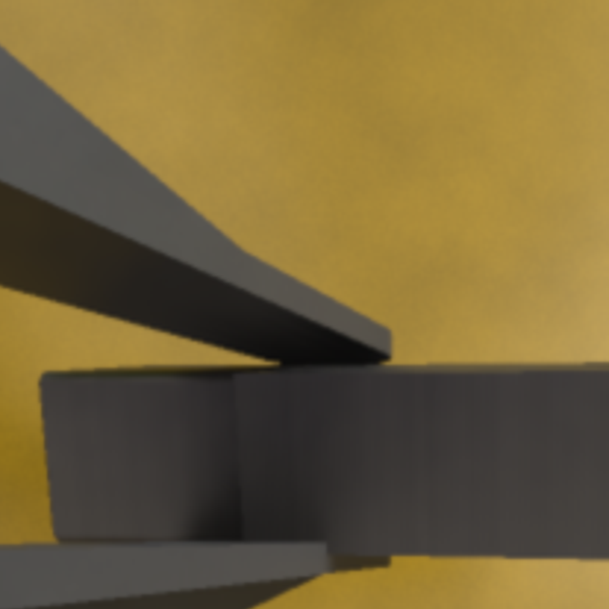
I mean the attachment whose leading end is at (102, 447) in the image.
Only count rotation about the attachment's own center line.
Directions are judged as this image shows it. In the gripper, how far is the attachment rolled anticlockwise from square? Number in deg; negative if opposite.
11

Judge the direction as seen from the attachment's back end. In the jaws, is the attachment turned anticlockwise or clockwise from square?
anticlockwise

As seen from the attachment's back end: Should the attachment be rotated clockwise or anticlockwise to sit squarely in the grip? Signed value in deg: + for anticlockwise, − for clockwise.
-11
